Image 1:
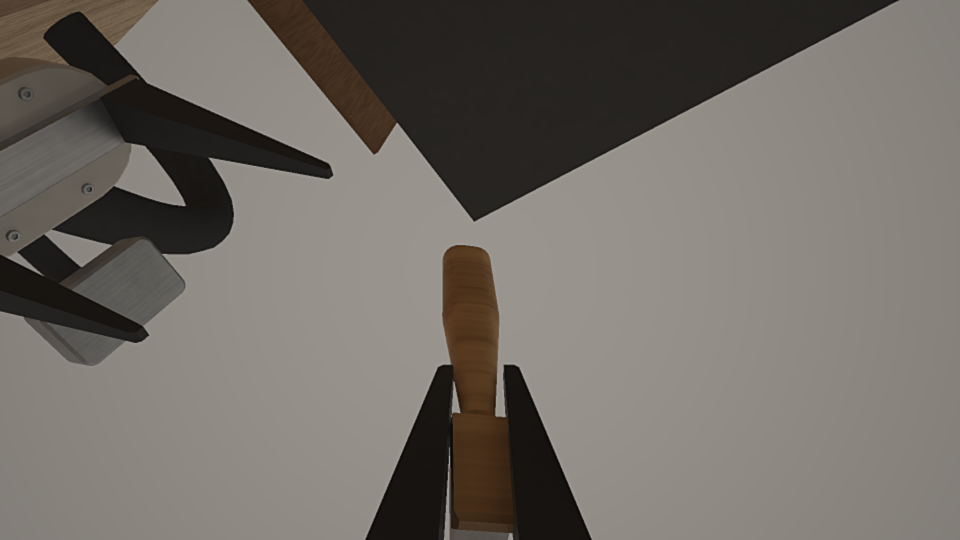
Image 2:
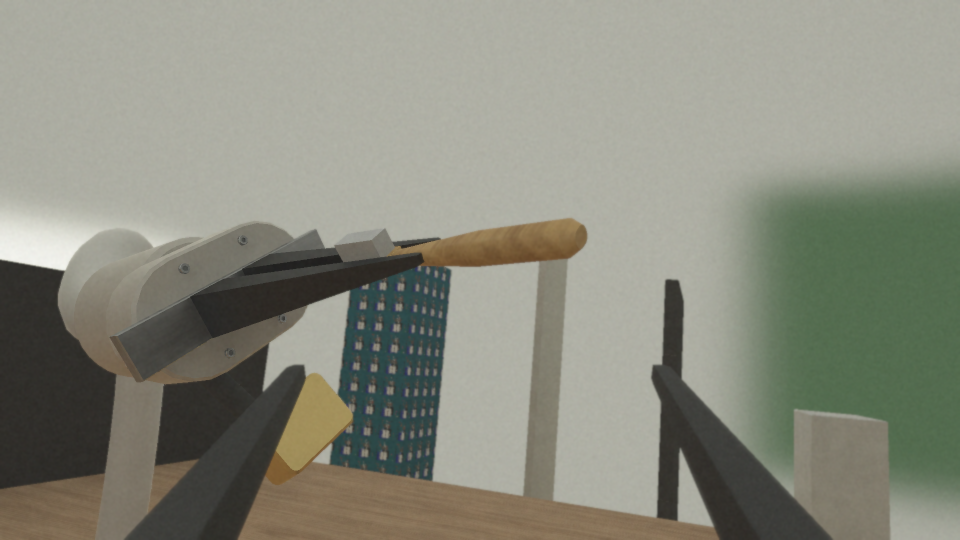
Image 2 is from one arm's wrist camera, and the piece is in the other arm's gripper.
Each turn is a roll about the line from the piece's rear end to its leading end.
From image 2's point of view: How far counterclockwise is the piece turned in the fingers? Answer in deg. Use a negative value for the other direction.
9

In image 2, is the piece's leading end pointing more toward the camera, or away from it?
toward

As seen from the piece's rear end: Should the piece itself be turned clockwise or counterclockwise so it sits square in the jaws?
counterclockwise

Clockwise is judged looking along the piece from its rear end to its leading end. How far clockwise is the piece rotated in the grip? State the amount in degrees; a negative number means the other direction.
9

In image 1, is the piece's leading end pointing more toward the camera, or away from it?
away
